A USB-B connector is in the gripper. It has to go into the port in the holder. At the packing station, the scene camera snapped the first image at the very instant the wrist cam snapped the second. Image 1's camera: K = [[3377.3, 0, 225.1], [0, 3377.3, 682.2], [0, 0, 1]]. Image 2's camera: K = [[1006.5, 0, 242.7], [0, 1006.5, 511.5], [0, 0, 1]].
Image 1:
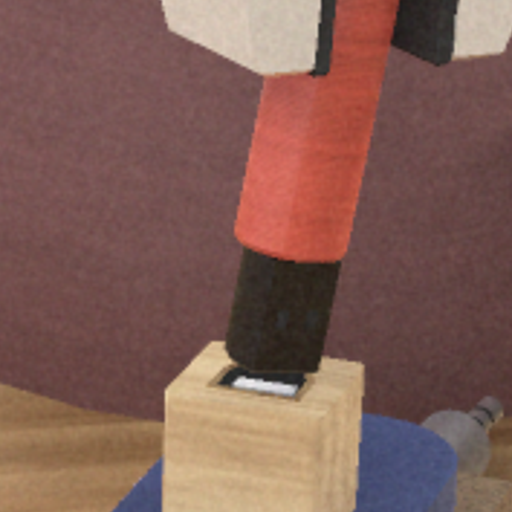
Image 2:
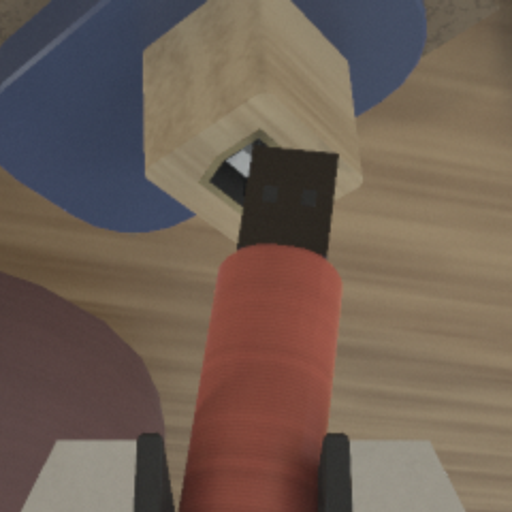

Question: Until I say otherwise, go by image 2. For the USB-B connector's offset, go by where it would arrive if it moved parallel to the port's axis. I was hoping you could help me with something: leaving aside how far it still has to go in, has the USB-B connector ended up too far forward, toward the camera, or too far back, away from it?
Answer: forward
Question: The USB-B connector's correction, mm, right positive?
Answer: -4 mm
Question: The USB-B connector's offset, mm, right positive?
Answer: 4 mm
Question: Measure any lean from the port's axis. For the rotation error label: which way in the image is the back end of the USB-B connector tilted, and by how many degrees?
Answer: Left, 10°
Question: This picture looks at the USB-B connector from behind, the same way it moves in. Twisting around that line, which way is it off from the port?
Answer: Counterclockwise.
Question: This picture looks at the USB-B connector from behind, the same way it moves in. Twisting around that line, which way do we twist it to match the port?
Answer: Clockwise.
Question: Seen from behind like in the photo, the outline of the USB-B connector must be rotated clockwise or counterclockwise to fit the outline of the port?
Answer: clockwise
